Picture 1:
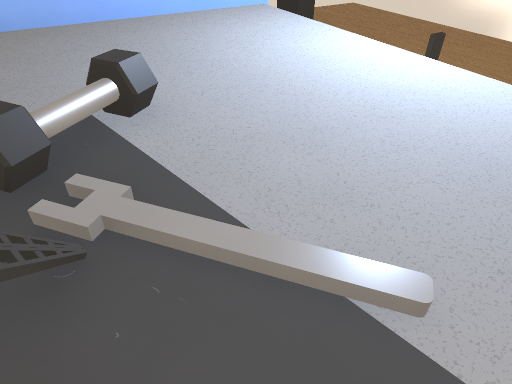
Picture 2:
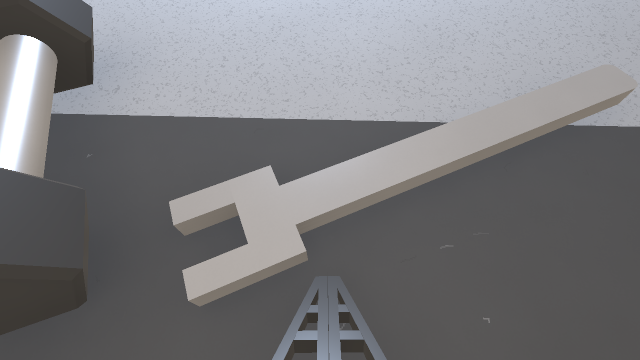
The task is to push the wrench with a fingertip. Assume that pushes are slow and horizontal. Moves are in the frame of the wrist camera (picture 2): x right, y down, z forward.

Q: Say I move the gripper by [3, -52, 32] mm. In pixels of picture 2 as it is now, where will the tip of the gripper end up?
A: [331, 158]

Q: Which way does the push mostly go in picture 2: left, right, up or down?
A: up

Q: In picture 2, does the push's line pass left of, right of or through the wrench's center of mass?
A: Left of it

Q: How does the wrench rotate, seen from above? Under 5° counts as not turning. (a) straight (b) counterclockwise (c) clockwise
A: c
